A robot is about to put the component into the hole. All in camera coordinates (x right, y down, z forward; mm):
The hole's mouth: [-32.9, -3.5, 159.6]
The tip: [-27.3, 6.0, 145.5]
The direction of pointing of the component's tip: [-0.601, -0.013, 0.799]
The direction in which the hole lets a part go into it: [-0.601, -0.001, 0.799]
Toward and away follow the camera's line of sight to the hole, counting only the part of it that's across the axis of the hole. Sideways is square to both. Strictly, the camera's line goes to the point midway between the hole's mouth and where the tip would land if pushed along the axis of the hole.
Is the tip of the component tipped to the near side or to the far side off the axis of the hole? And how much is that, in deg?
0°
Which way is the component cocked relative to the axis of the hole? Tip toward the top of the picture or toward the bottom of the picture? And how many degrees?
up, 1°
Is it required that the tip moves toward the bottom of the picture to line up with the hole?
no
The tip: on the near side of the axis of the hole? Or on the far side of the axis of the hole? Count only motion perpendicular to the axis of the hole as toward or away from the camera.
near side
